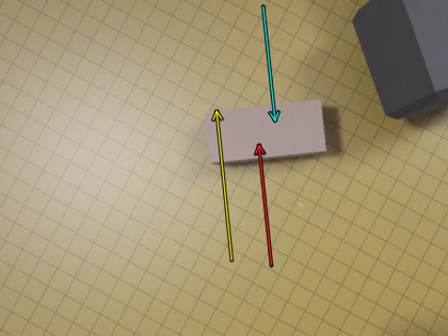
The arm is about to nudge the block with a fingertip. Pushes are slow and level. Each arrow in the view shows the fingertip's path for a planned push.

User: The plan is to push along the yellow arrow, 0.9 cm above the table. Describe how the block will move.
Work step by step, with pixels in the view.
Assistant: The push goes from (231, 260) to (216, 111).
In the view, it goes mostly up.
The center of mass is at (266, 133).
The push's line passes left of the center of mass.
Pushing up, left of the center of mass, turns it clockwise.
Answer: It slides, and turns clockwise by about 60° (seen from above).
